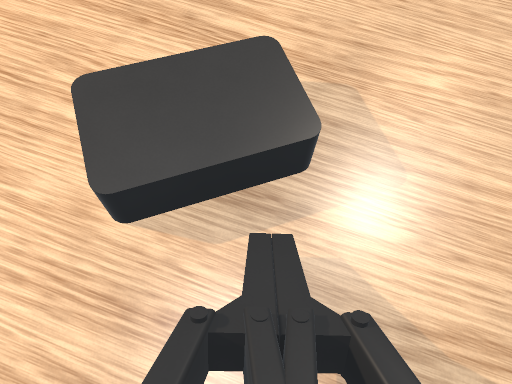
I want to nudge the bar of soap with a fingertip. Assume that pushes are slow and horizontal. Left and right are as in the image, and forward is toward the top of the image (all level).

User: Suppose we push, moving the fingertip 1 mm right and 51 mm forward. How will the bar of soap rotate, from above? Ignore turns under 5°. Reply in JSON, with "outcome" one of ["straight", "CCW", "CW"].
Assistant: {"outcome": "CCW"}

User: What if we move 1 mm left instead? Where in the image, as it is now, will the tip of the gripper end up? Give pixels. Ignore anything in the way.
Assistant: [267, 248]

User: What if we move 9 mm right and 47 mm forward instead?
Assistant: [289, 140]

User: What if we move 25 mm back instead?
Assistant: [271, 323]
